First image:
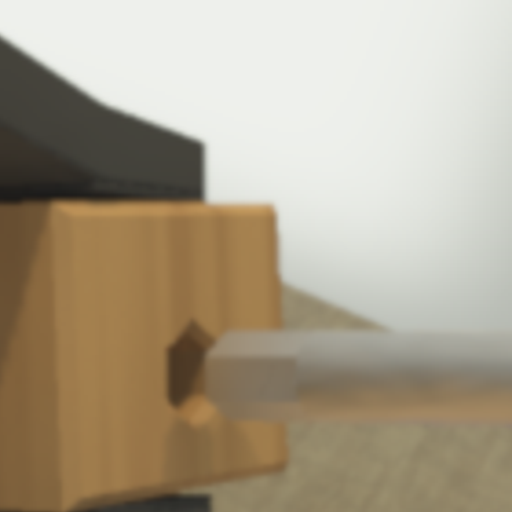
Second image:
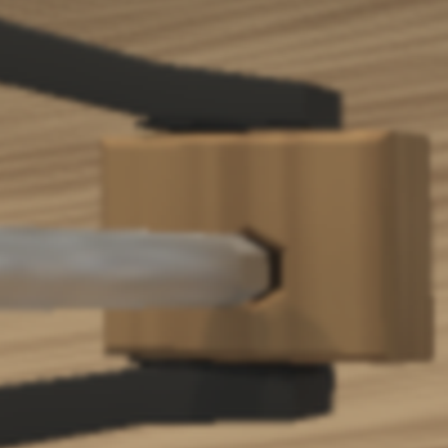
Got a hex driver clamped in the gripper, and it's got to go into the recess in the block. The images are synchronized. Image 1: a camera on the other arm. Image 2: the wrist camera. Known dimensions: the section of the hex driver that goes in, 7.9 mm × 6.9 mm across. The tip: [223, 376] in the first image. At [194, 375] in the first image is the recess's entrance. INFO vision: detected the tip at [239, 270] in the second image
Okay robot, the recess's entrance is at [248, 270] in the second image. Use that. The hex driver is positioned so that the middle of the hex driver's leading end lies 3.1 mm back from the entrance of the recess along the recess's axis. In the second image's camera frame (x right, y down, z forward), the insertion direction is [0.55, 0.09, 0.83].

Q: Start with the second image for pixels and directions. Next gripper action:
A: It's lined up and straight, so push it straight in.
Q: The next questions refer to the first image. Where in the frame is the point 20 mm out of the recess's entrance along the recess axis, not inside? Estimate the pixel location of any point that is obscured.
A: [389, 376]
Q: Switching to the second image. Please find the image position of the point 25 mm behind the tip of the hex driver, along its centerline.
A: [157, 269]
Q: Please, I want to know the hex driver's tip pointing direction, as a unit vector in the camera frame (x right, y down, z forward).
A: [0.55, 0.09, 0.83]
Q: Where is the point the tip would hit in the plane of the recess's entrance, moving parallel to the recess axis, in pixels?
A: [249, 270]
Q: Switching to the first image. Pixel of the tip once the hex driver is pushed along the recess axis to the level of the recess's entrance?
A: [195, 376]
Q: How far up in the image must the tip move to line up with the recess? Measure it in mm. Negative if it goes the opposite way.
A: 0
